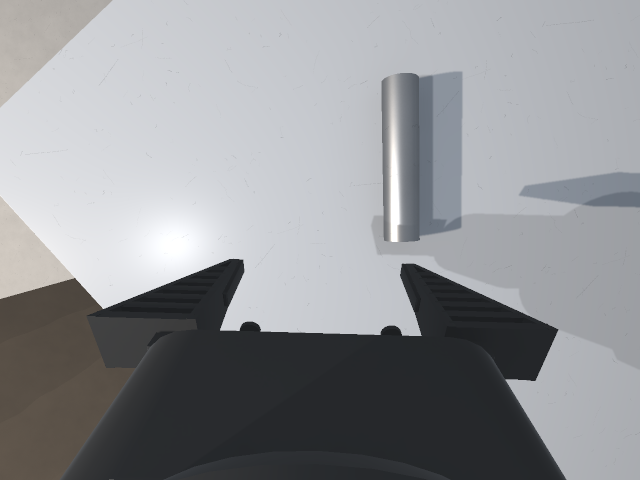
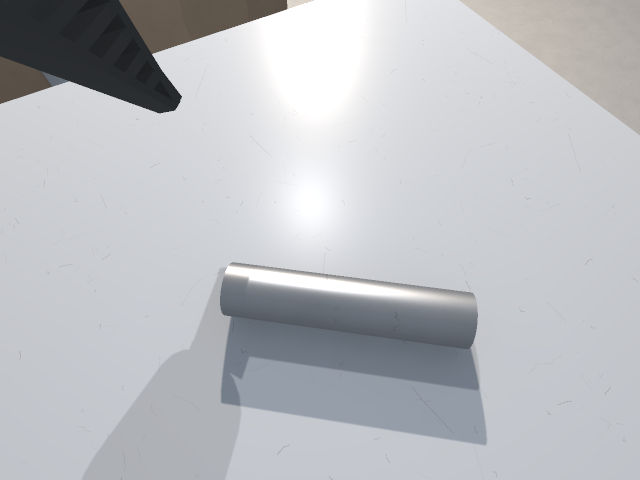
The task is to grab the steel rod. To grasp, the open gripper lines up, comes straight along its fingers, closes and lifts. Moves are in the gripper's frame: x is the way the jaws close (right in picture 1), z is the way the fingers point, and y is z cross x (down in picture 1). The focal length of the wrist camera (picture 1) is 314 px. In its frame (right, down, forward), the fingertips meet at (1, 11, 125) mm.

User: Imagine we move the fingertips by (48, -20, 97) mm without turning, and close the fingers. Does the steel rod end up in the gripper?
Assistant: Yes
